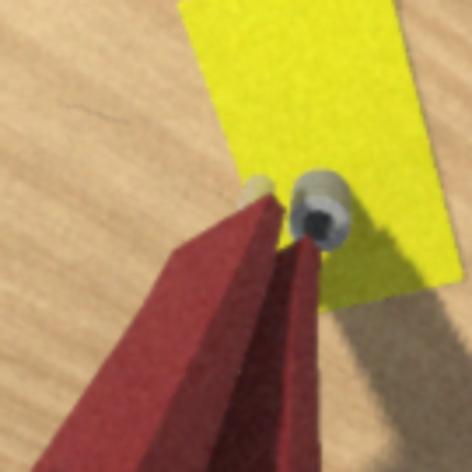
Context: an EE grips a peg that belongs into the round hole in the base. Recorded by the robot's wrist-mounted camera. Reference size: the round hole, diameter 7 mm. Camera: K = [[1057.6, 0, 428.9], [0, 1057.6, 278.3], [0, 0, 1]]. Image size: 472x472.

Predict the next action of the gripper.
Swing the peg's tail end 2° right and 4° closer to the camera, pivoting on its leading end. Shift the peg 12.5 mm right and 12.0 mm farther from the camera. Then slide it straight in.
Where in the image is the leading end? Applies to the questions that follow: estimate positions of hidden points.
(260, 185)
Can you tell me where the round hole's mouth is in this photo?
(319, 226)
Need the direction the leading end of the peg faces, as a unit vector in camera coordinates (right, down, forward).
[0.00, -0.56, 0.83]
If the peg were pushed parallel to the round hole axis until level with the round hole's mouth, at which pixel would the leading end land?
(265, 164)
